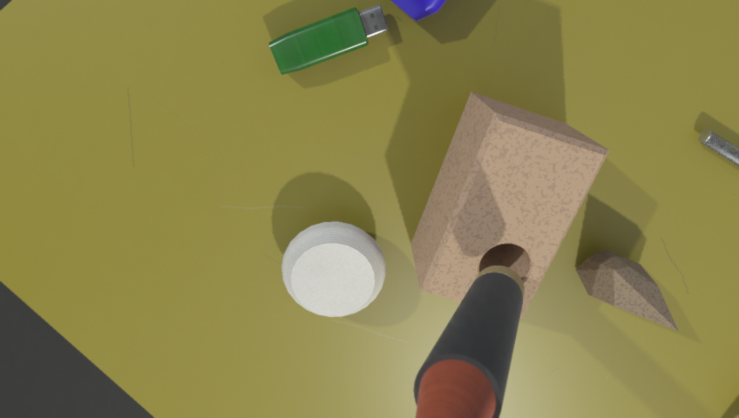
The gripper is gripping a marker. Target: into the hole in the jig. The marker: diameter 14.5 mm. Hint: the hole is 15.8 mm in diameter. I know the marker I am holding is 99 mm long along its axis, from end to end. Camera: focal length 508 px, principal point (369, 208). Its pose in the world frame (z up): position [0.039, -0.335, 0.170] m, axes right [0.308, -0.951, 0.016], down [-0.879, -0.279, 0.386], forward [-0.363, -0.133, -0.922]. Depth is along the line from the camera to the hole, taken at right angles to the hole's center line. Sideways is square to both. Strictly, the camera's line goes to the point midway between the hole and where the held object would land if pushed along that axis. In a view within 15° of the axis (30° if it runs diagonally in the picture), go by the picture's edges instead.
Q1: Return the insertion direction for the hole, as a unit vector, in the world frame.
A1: [0.00, 0.00, -1.00]

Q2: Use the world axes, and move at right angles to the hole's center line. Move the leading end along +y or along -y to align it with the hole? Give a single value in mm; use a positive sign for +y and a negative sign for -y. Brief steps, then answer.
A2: Move right ≈ 4.5 mm, along [0.72, -0.69, 0.00]
Move to the far side ≈ 0.4 mm, along [-0.69, -0.72, 0.00]
y: 4.5 × -0.69 + 0.4 × -0.72 = -3.4 mm
Answer: -3.4

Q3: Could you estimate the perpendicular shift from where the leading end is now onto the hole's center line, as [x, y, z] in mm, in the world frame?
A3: [3.0, -3.4, 0.0]

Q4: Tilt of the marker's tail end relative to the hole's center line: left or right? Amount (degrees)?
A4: 11 deg left

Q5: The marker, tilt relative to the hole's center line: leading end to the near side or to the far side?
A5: far side

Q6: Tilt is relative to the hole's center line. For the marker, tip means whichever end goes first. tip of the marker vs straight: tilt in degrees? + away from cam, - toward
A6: +24°

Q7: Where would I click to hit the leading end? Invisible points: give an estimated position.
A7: (499, 289)

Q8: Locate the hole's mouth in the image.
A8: (505, 267)

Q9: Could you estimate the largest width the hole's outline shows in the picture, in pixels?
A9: 52

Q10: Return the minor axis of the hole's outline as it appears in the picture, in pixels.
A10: 44

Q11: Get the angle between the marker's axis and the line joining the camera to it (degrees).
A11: 16

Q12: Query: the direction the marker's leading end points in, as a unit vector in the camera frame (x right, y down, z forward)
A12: [0.34, -0.11, 0.94]

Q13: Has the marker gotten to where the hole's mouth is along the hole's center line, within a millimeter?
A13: no

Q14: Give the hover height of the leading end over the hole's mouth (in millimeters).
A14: 9.6

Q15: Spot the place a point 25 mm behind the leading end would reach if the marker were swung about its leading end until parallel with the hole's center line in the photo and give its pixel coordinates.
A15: (524, 343)

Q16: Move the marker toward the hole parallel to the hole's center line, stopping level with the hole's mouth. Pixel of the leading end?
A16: (491, 272)

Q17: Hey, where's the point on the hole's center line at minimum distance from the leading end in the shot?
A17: (514, 283)

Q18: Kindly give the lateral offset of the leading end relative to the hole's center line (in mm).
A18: 4.5
